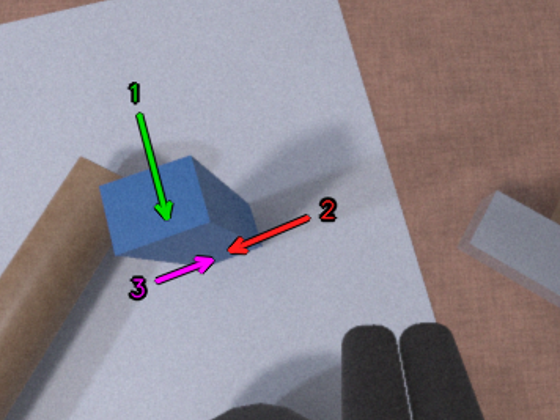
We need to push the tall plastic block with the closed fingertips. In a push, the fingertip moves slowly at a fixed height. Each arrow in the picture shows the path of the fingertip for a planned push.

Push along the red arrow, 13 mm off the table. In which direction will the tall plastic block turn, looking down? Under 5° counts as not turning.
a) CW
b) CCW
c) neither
a

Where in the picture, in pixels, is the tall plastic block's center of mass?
(199, 223)

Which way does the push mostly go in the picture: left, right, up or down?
left

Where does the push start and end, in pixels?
From (307, 218) to (231, 250)
